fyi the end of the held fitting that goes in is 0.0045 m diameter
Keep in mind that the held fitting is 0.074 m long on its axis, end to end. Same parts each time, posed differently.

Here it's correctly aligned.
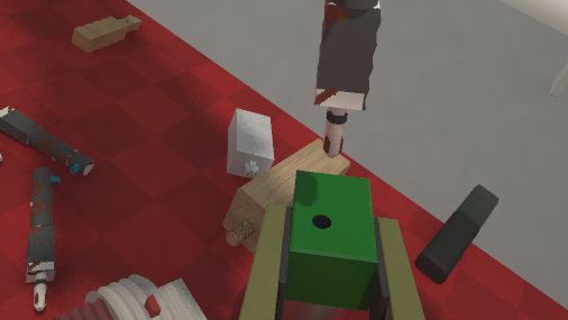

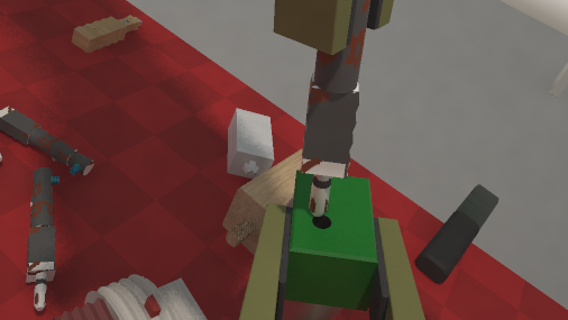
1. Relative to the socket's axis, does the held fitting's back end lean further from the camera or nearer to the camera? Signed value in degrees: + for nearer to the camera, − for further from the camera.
0
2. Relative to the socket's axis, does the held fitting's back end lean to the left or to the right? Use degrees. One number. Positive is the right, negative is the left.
0

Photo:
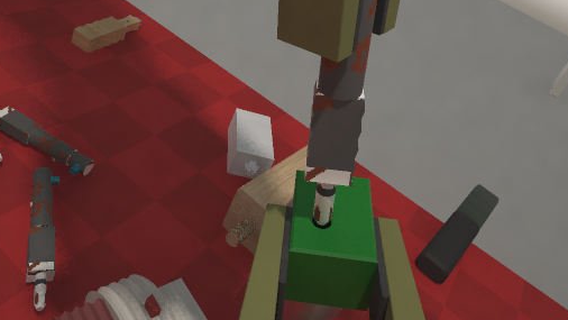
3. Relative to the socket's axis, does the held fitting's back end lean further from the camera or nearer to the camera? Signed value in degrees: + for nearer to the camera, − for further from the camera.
0
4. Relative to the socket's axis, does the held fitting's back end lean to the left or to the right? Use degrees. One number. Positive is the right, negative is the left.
0

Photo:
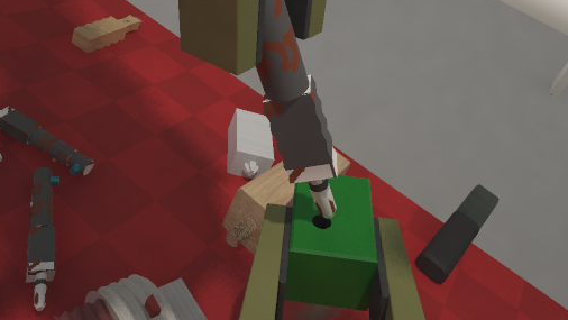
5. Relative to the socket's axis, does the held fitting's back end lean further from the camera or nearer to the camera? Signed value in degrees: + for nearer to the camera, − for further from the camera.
7
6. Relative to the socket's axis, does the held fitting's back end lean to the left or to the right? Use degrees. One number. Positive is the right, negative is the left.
-19

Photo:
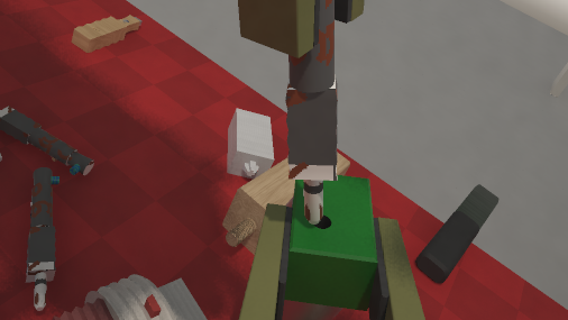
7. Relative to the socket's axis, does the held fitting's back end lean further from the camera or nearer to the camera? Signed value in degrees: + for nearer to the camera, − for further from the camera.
-1
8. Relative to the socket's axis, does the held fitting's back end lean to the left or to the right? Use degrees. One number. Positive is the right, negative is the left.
-7

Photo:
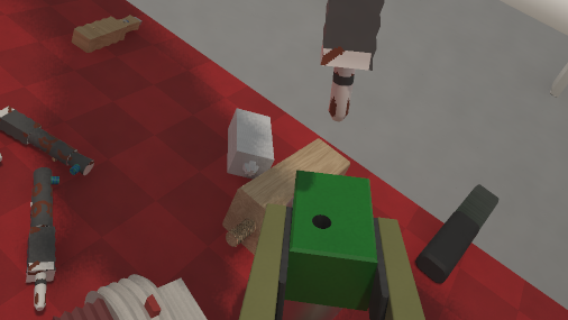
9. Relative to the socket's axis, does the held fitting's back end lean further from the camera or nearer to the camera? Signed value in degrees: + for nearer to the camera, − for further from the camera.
0
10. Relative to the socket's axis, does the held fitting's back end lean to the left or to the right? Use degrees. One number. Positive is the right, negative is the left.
0

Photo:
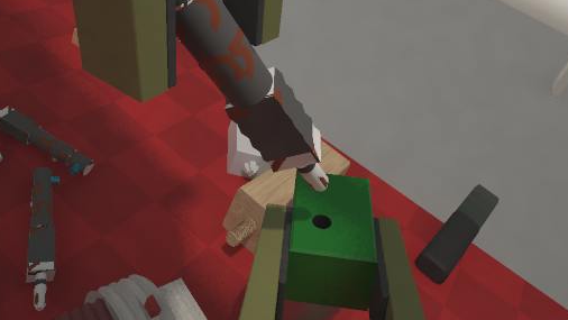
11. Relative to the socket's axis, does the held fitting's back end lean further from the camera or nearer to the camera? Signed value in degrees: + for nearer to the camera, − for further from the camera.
23
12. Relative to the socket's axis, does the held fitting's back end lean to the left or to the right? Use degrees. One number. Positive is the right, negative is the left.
-25

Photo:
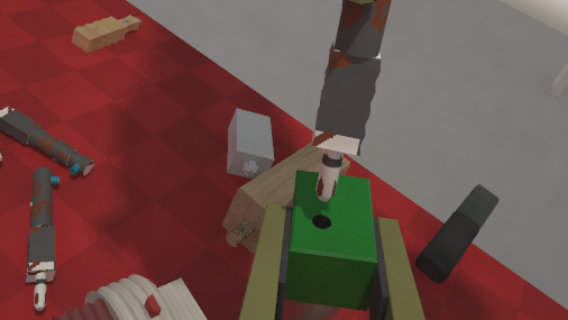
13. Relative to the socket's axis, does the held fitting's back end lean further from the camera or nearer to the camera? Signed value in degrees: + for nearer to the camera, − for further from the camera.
-8
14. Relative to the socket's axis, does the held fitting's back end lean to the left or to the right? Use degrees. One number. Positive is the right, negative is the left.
4
